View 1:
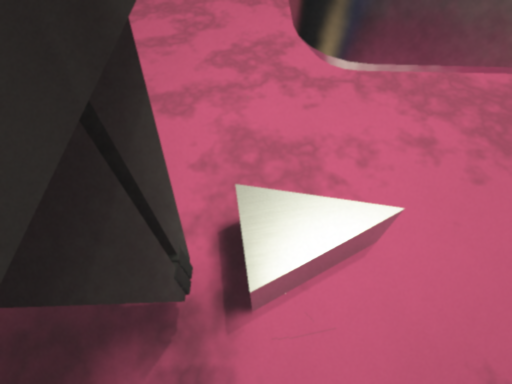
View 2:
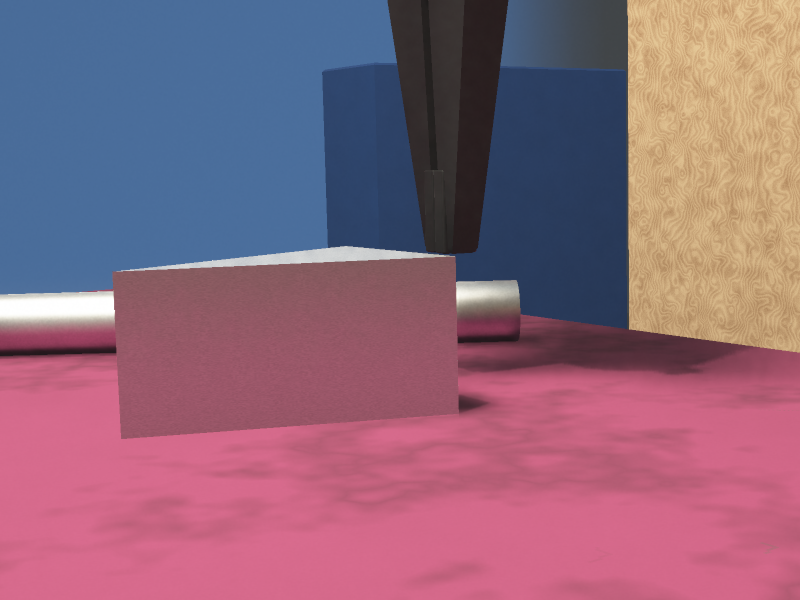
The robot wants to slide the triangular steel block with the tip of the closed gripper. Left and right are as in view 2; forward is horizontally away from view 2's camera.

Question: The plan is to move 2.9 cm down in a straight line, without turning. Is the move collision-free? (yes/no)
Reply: yes
